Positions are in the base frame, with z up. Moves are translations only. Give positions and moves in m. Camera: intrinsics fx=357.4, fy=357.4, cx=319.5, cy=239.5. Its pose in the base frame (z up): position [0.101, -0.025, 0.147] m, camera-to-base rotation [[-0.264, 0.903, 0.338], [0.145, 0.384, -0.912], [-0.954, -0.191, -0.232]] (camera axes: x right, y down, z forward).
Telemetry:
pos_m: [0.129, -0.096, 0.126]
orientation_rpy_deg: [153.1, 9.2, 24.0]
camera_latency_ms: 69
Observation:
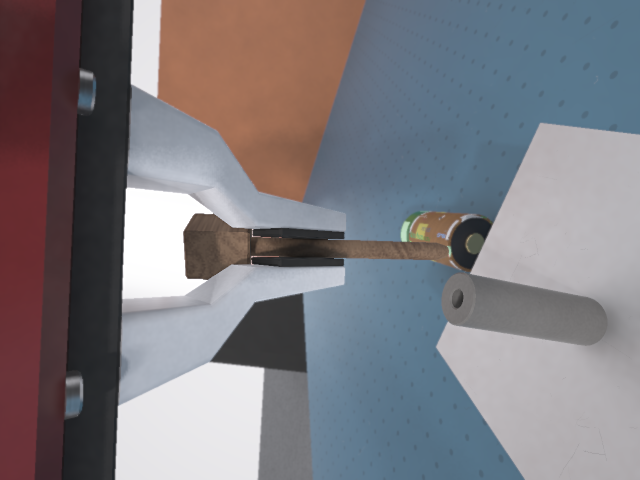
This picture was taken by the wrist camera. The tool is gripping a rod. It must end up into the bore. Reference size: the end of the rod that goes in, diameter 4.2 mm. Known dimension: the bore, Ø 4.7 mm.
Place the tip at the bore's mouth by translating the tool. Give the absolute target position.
[0.140, -0.095, 0.119]

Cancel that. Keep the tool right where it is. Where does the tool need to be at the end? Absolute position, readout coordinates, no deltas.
[0.129, -0.096, 0.126]
